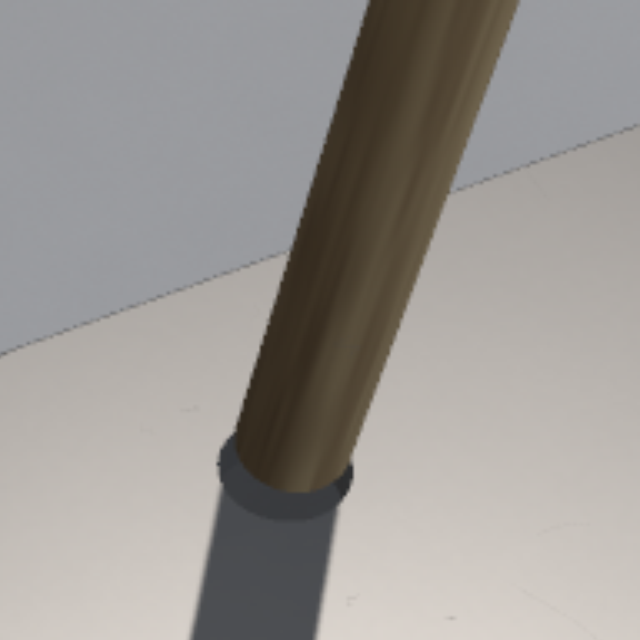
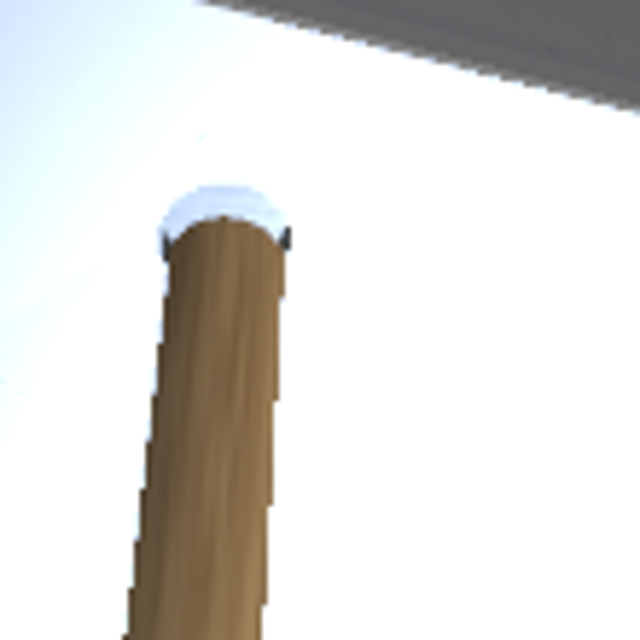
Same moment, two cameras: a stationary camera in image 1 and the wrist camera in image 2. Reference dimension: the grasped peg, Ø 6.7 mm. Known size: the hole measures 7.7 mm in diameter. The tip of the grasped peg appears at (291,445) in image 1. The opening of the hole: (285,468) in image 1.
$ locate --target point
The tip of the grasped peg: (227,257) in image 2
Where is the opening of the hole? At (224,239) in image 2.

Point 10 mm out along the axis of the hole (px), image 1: (310,349)
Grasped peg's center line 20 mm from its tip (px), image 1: (363,237)
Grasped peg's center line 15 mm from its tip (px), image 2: (211,440)
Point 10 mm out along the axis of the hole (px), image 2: (226,335)
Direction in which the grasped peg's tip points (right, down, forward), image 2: [0.09, -0.50, 0.86]
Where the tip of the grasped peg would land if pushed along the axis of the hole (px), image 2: (227,240)
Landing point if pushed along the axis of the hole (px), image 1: (287,467)
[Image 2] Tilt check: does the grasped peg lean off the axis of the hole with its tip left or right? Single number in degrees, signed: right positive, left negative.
4
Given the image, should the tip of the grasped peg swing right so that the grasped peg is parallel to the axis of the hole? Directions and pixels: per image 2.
No
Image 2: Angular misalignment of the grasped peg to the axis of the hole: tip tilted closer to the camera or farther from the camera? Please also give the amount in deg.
7° closer
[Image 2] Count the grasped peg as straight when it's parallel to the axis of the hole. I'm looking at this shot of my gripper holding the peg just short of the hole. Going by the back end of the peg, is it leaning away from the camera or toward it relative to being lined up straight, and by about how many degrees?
Away from the camera, 7°
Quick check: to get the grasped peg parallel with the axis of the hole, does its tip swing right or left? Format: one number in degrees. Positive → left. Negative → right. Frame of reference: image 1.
-4
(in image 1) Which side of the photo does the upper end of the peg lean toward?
The right.
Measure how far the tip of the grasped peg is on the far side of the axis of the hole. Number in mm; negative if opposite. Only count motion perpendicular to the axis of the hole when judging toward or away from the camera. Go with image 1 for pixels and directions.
0.1
